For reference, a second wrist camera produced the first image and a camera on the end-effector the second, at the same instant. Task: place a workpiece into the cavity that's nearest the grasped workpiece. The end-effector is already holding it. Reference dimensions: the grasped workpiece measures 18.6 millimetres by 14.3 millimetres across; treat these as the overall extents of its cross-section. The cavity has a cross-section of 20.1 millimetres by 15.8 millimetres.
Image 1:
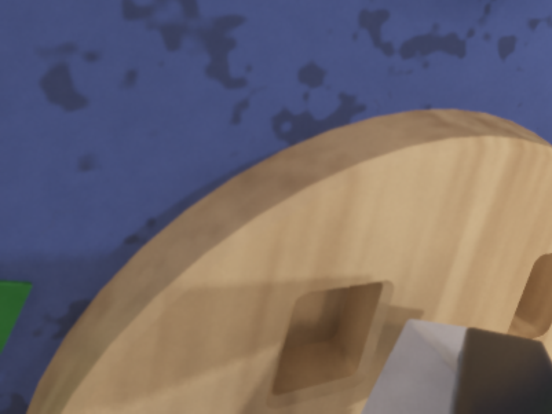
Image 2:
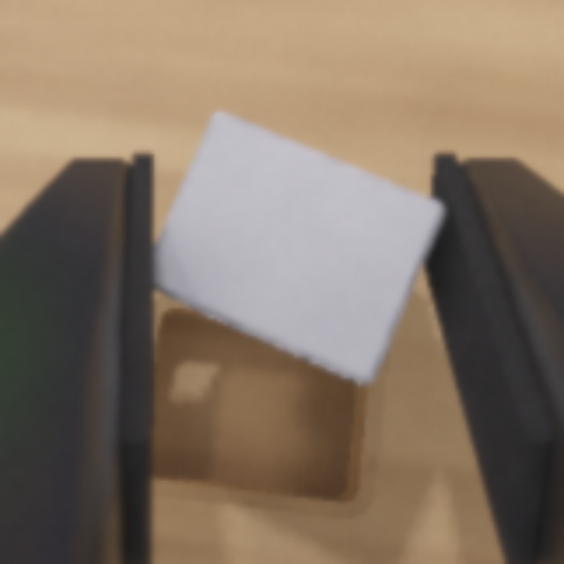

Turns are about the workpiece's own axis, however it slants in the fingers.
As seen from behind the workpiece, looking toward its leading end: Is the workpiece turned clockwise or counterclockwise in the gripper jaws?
Clockwise

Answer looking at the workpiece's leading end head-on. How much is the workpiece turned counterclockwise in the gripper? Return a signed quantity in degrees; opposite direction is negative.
24

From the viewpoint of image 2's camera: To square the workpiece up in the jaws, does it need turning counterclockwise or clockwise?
Counterclockwise
